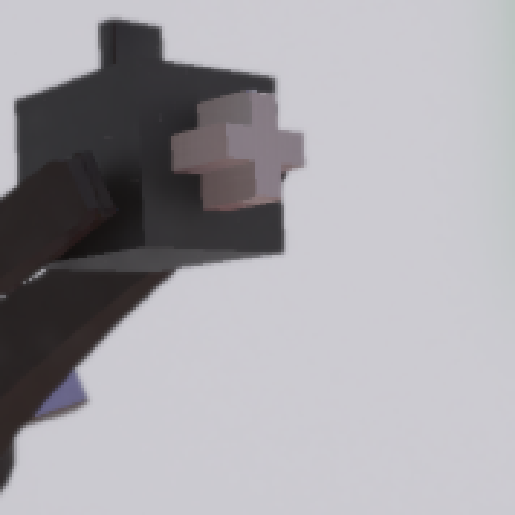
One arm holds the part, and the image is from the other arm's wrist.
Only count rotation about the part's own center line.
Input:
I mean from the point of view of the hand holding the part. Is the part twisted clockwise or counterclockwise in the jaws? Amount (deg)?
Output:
Counterclockwise, 13°
